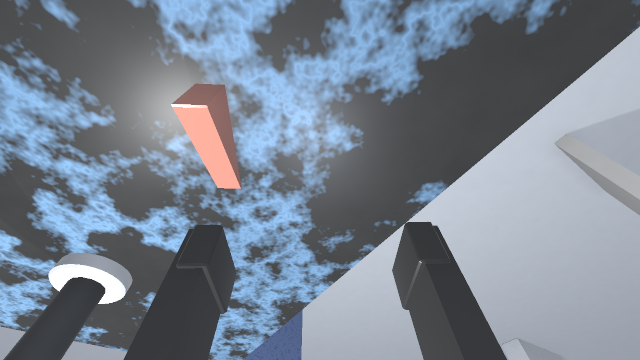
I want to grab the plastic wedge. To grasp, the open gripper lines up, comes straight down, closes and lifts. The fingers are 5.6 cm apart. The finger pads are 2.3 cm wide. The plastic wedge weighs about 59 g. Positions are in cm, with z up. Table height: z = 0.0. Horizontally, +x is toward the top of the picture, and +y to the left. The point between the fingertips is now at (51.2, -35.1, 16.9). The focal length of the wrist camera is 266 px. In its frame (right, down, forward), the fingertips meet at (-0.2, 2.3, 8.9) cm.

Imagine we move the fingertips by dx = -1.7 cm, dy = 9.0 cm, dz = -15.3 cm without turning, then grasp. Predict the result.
It's held firmly, and lifts cleanly.

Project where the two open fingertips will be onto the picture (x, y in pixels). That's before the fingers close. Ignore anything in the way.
(171, 117) and (239, 116)
